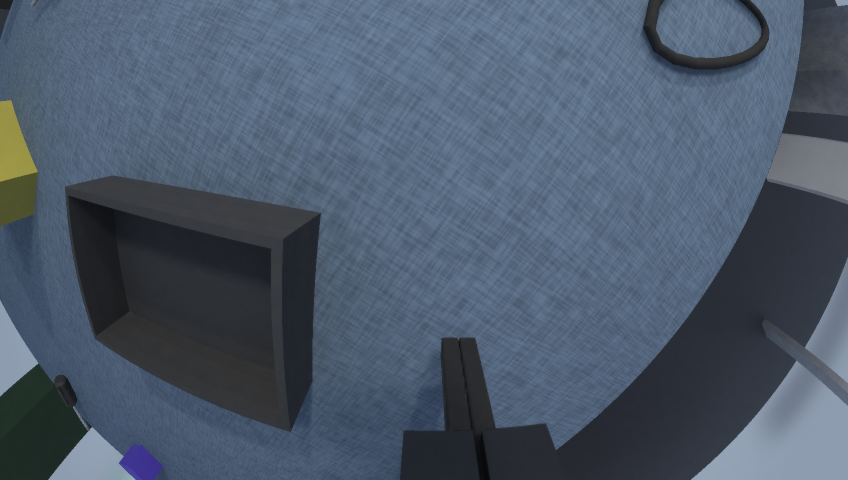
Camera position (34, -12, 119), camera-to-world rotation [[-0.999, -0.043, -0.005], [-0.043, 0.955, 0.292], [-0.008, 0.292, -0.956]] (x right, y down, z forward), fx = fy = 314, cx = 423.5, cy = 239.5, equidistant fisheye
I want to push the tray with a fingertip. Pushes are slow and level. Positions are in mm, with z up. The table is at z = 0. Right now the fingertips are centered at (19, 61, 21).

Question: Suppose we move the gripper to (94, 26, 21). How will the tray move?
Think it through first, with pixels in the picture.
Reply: The push goes from (457, 346) to (258, 251).
In the picture, it goes mostly left.
The center of mass is at (178, 286). Projected to the push's height, it's at (168, 293).
The push's line passes above the center of mass.
Pushing left, above the center of mass, turns it counterclockwise.
Answer: It slides, and turns counterclockwise by about 10° (seen from above).
